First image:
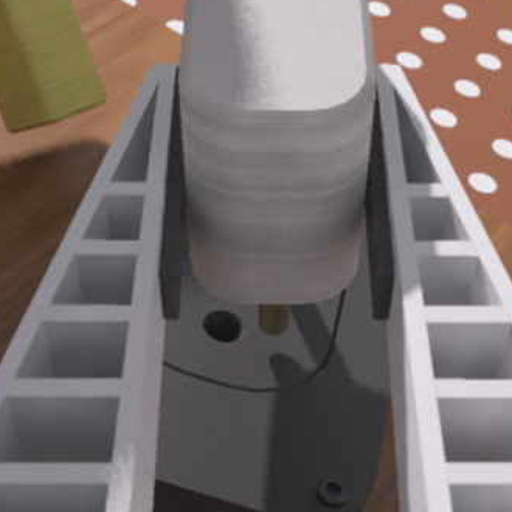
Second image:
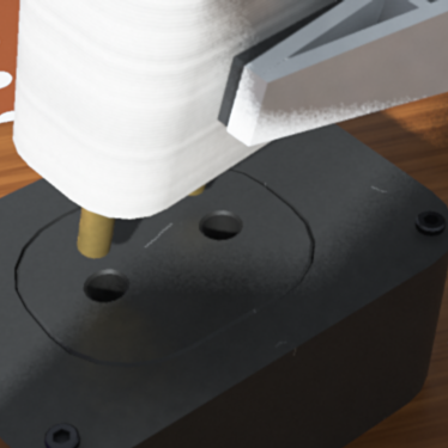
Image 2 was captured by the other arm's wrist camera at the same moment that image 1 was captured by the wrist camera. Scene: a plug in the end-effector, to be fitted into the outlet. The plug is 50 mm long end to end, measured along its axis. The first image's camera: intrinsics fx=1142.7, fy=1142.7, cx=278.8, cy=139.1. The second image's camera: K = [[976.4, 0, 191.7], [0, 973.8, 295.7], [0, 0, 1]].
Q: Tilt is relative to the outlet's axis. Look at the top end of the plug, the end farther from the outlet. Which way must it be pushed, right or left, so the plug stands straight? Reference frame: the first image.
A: Right
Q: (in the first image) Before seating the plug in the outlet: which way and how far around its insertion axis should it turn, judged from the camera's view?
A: clockwise 12°
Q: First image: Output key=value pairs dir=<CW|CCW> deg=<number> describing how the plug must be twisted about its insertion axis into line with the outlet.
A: dir=CW deg=12
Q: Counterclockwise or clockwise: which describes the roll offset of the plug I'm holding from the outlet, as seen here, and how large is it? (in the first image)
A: Counterclockwise, 12°.
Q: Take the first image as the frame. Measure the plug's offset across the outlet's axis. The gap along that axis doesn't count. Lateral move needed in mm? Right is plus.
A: -4.6 mm
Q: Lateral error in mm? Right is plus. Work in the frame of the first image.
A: 4.6 mm
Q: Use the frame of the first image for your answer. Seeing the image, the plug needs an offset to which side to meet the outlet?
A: The left
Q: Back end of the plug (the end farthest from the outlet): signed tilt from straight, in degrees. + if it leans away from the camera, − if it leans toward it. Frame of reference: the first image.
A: -9°
